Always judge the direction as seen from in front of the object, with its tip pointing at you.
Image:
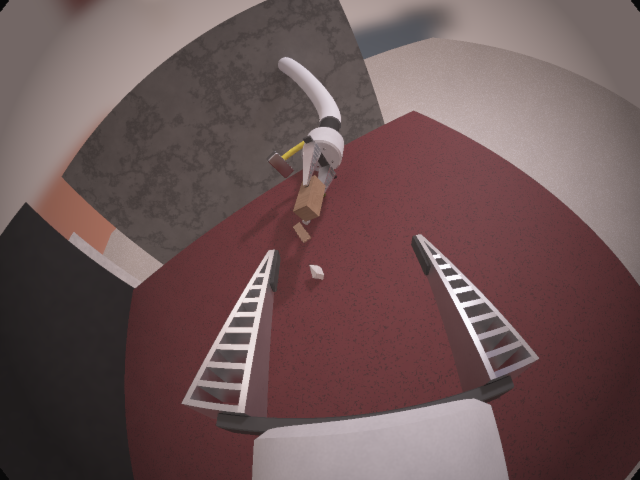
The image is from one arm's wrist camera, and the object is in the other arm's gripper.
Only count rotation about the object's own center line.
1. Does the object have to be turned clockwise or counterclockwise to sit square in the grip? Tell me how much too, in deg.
clockwise, 10 degrees
